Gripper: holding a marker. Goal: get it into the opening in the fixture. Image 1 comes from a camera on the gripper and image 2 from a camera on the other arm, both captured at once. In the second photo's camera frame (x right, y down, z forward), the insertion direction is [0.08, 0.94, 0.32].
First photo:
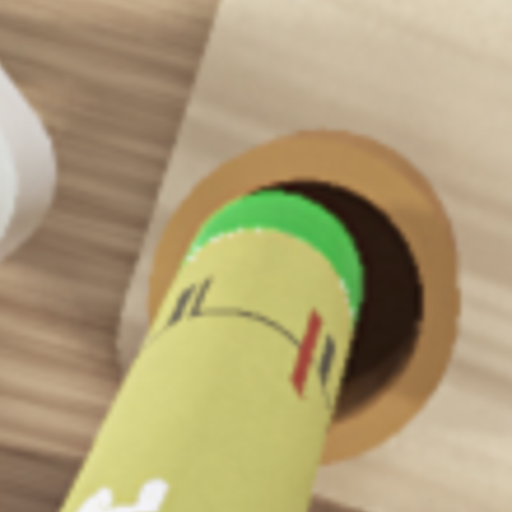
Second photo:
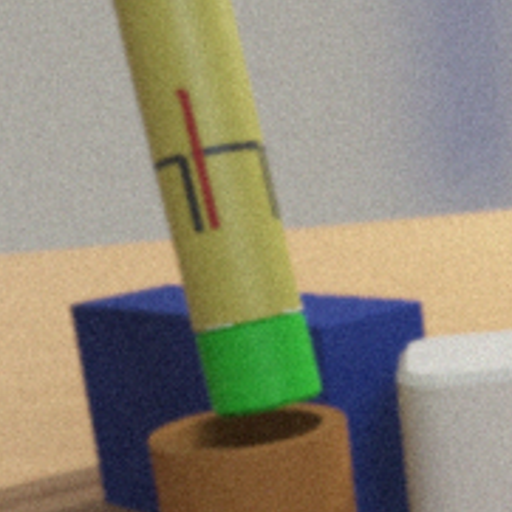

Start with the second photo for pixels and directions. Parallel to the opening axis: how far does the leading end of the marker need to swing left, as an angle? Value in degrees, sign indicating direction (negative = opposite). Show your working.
Leading end at (269, 406)
50 mm back along its center line: (195, 100)
If it were straight, that would be at (227, 90)
The difference has a component of 32.9 px left
At about 6.5 px/mm, that's 32.9 / 6.5 = 5.1 mm
Its tail end leans asin(5.1 / 50) = 6° that way, so its leading end points right
=> +6
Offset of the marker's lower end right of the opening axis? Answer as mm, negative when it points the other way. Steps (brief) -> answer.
Leading end at (269, 406), opening at (248, 428)
Gap along the axis ≈ 3.2 mm
Pushed straight in, it lands at (271, 425)
Its miss has a component of 23.9 px right
Scale that way ≈ 6.08 px/mm
Offset = 23.9 / 6.08 = 3.9 mm
=> +3.9
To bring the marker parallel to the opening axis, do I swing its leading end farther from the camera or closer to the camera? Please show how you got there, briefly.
If it were straight, the marker would be seen about 77° from end-on
It's seen about 86° from end-on
Its tail end leans 86 - 77 = 9° farther from the camera, so its leading end points closer to the camera
=> Farther
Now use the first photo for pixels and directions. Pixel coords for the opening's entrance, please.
(303, 307)
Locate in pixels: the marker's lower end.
(274, 281)
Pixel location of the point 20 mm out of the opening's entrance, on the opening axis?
(291, 327)
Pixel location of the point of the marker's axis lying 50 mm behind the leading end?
(212, 451)
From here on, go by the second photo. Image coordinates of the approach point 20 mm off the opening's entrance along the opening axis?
(231, 308)
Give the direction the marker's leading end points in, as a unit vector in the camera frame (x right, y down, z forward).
[0.21, 0.96, 0.17]
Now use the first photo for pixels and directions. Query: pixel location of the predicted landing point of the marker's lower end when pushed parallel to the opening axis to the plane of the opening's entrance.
(276, 279)
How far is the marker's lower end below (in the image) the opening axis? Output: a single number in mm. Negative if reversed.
-2.8
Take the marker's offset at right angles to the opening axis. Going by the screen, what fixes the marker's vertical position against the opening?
Bring it lower
